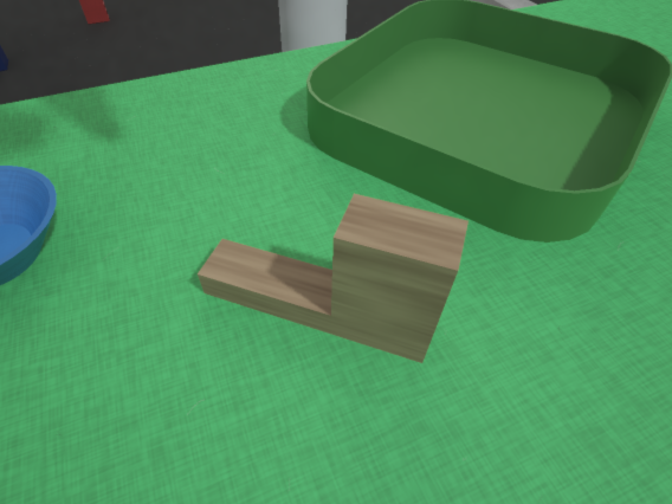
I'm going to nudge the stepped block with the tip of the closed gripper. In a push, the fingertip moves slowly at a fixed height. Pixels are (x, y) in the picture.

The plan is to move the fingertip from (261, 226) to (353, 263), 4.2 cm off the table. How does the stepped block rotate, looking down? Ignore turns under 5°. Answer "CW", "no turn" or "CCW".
no turn
